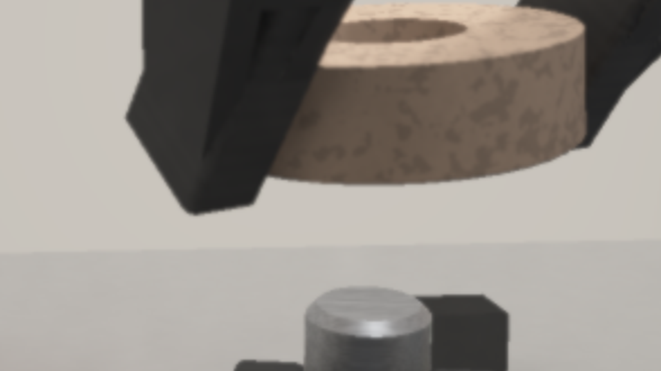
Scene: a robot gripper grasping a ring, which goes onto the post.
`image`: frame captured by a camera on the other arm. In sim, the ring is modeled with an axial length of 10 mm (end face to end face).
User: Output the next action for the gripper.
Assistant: Tilt the ring's tail end 4° to the right, pivoting on its leading end. Shift the ring 1.8 mm to the left and 2.3 mm away from the viewer. Then push it straight on.
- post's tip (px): (368, 303)
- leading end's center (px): (393, 135)
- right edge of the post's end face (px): (420, 305)
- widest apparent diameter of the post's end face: 104 px
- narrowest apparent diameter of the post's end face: 34 px
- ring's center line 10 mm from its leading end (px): (389, 30)
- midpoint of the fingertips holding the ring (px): (377, 134)
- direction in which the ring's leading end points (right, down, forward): [0.05, 0.99, 0.17]
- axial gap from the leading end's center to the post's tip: 17.4 mm
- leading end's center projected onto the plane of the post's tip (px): (386, 312)
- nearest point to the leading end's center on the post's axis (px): (374, 129)
